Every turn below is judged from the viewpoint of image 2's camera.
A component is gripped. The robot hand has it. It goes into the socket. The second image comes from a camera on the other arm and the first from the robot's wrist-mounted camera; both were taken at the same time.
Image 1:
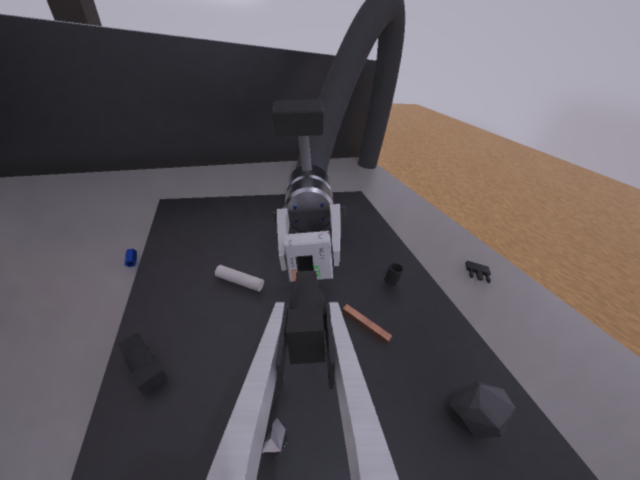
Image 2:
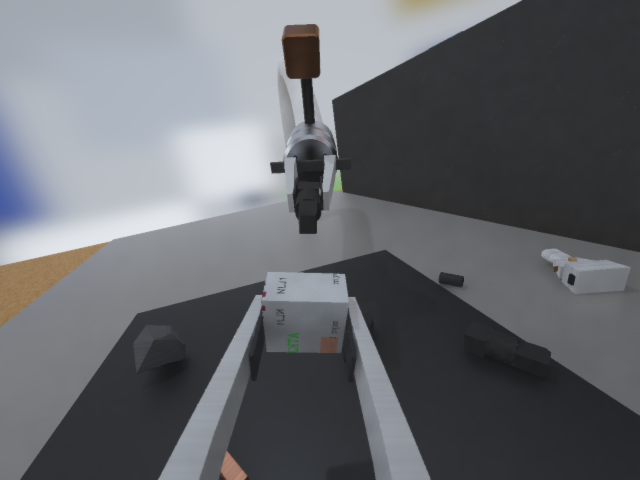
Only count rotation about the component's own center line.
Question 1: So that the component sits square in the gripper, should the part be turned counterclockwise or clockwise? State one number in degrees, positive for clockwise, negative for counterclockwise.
-4
